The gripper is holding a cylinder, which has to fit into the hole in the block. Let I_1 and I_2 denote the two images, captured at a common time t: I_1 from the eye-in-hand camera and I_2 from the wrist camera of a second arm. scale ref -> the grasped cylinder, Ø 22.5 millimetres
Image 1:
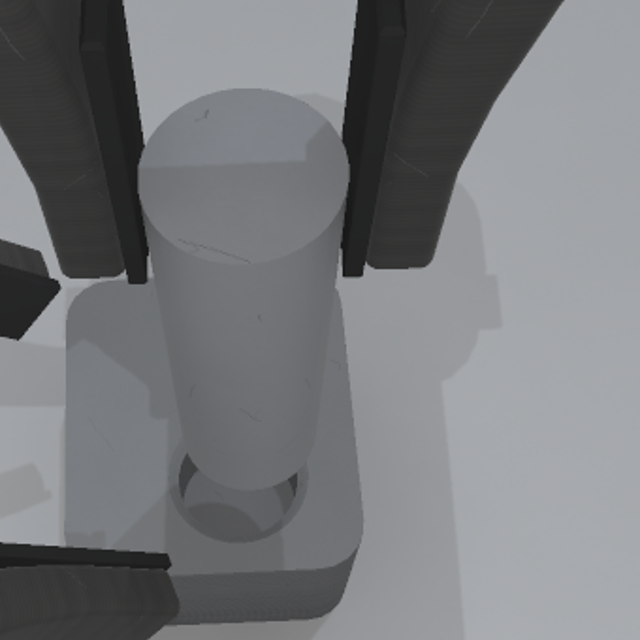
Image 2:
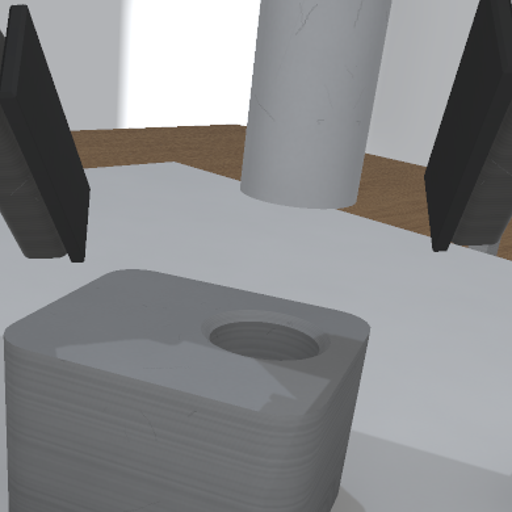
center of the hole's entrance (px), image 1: [237, 475]
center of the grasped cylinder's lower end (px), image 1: [248, 426]
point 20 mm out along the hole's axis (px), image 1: [236, 436]
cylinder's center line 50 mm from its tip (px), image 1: [244, 270]
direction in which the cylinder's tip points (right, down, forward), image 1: [0.10, 0.37, 0.93]
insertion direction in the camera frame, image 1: [0.09, 0.37, 0.92]
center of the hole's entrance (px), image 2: [265, 333]
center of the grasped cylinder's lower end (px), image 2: [297, 194]
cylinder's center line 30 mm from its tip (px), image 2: [322, 24]
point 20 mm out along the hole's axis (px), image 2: [277, 240]
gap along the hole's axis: 29.0 mm
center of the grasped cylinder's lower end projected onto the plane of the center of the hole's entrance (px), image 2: [278, 332]
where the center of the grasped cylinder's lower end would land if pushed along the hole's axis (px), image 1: [249, 485]
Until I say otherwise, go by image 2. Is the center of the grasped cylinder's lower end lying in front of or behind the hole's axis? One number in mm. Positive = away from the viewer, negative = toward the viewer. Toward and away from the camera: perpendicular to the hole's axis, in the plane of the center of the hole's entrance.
1.5
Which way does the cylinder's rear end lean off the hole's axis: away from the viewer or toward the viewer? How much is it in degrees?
toward, 0.4 degrees
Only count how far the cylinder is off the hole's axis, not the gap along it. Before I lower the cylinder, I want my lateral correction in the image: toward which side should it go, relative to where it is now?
The left.
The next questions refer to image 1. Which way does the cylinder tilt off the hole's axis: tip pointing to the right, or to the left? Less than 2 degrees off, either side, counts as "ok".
ok
